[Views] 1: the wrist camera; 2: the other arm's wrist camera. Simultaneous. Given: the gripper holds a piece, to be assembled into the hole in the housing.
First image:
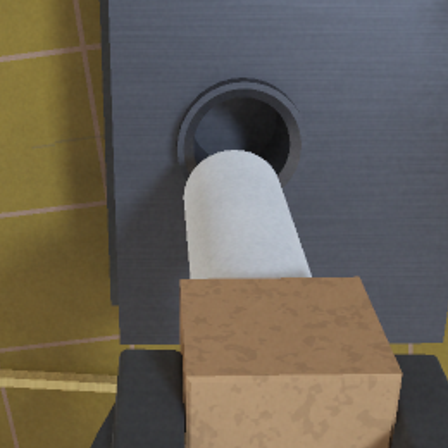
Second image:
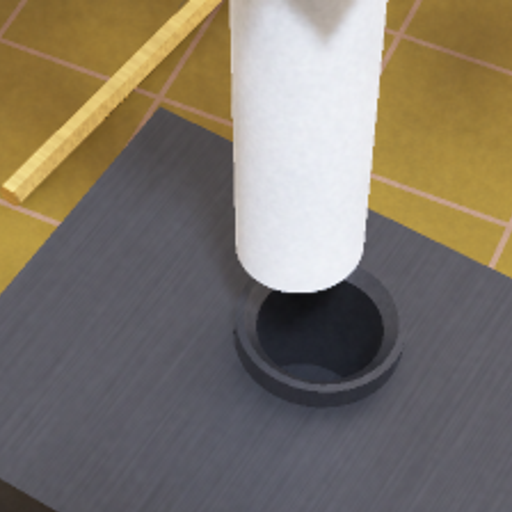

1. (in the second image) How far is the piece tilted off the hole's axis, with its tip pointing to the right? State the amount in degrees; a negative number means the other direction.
4.3

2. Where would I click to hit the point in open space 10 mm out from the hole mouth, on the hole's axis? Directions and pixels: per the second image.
x=329, y=277

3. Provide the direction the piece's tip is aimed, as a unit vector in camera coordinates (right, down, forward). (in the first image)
[-0.02, -0.51, 0.86]

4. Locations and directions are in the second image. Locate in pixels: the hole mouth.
x=321, y=319

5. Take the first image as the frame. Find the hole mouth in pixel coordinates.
x=242, y=148

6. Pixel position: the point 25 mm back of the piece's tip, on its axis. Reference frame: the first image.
x=244, y=254

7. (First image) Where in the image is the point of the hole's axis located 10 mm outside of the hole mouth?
x=246, y=162

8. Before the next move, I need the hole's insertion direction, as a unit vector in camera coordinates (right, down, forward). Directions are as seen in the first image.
[0.00, -0.45, 0.90]

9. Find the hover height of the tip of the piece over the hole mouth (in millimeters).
11

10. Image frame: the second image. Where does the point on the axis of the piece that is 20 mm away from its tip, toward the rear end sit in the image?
x=303, y=140

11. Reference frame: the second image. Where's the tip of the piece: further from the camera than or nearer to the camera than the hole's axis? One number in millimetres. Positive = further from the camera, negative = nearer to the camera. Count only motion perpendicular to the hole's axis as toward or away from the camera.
5

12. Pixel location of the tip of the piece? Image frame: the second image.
x=299, y=241

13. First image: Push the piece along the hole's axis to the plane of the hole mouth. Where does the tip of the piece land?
x=228, y=180

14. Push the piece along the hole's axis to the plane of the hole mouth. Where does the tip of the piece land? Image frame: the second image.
x=292, y=288

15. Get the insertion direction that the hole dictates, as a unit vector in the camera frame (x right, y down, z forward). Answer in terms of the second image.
[0.00, 0.45, 0.90]

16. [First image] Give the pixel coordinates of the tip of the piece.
x=232, y=197

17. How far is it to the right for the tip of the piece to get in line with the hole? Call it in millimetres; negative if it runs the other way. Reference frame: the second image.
5

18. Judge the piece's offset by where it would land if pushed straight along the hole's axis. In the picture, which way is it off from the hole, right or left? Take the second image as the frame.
left
